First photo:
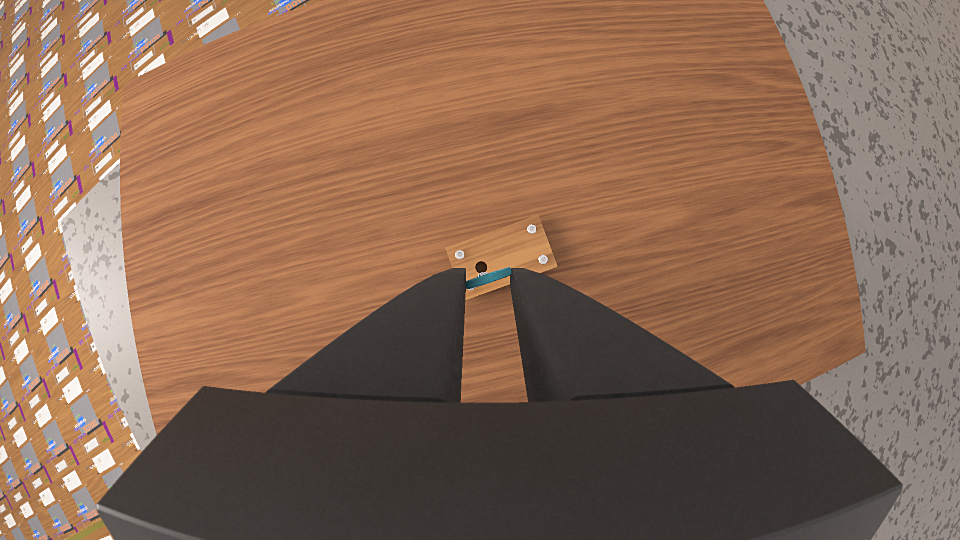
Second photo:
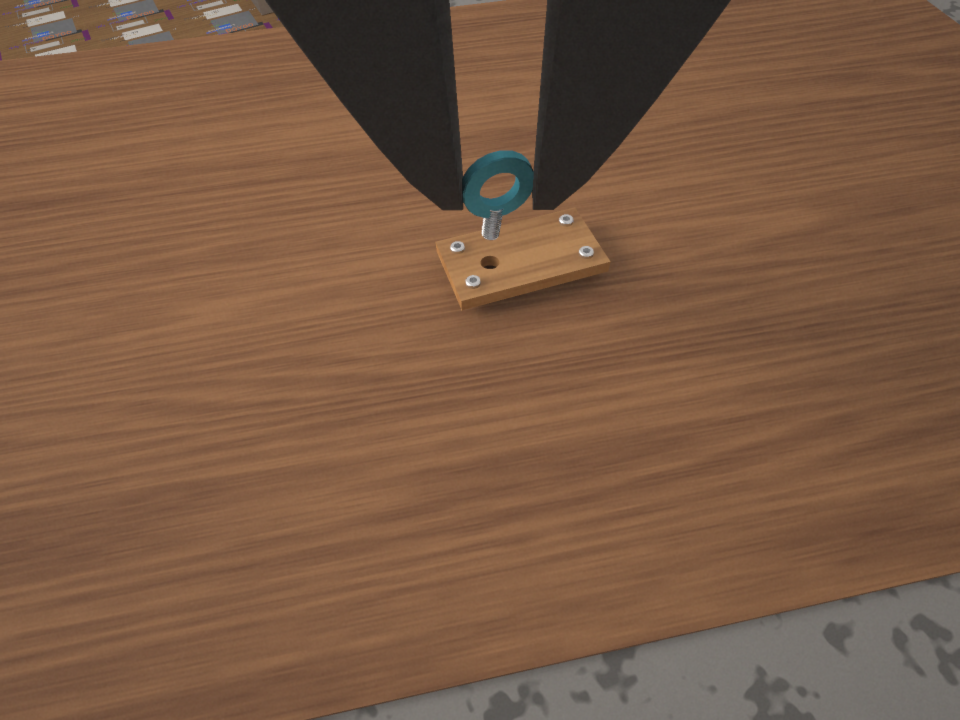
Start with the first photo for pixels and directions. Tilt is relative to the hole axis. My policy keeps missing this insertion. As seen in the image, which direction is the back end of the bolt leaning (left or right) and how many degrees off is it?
Right, 7 degrees
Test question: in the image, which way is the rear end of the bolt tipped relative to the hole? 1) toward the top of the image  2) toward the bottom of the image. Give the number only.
2
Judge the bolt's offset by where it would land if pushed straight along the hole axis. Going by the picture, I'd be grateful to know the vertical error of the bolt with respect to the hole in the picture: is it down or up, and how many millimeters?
Down, 5.9 mm
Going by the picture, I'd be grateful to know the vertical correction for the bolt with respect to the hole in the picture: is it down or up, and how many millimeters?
Up, 5.9 mm
